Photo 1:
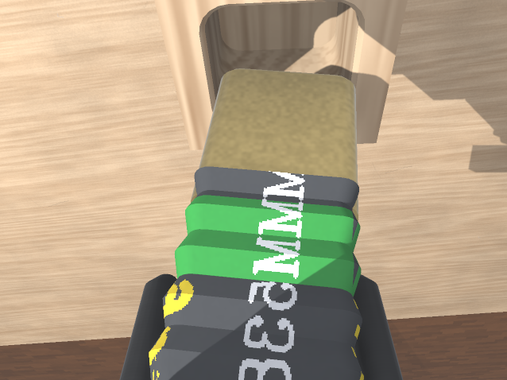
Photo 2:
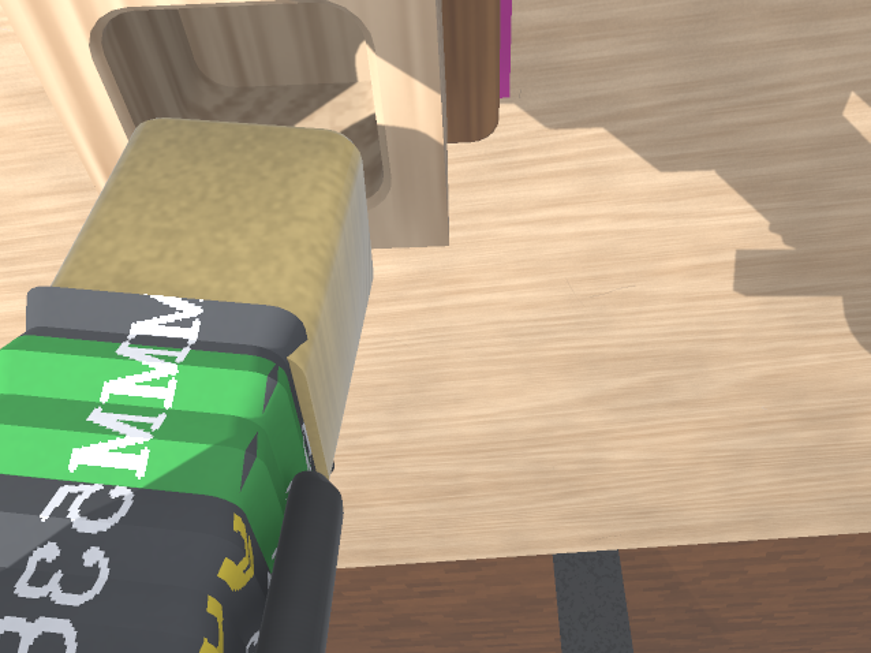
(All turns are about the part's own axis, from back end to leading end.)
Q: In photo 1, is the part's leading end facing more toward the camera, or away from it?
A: away
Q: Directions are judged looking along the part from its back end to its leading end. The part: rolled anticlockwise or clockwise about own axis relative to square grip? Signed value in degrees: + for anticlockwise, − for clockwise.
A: 0
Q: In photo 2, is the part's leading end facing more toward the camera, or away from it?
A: away
